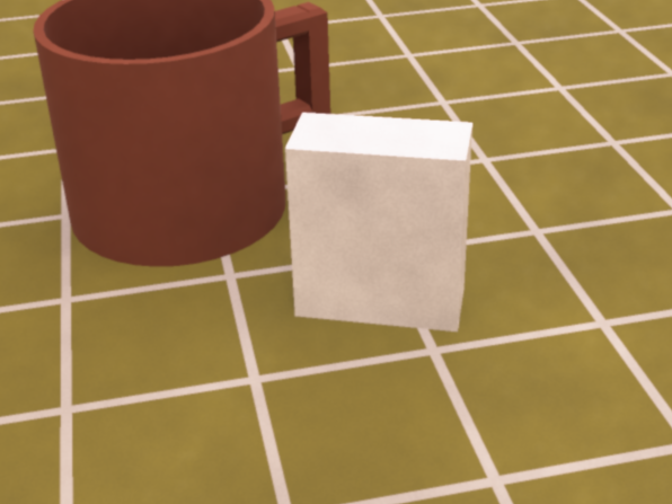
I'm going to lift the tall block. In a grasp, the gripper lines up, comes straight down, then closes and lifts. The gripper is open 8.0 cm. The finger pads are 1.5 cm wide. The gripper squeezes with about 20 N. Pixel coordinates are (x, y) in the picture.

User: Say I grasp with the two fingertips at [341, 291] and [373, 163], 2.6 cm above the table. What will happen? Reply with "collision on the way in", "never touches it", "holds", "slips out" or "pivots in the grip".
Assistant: holds
